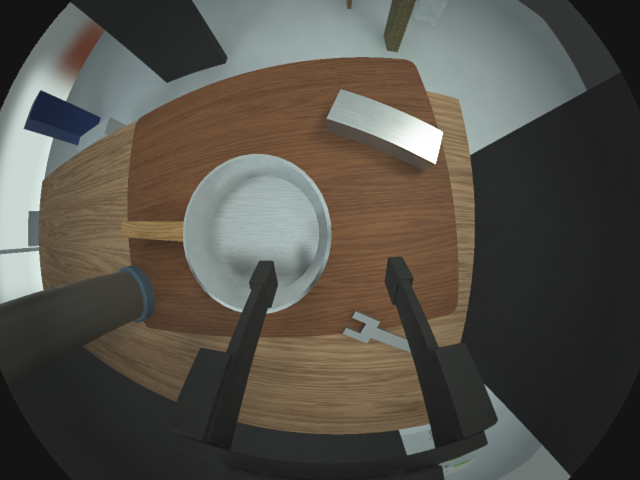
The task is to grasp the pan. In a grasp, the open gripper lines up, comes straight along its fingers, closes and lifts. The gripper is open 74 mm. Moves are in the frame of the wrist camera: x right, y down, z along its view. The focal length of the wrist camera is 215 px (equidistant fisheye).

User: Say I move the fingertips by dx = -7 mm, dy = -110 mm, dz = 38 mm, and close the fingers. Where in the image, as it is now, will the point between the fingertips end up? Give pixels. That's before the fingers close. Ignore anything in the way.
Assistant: [320, 141]

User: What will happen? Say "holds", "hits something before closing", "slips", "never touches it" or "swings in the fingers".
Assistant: never touches it
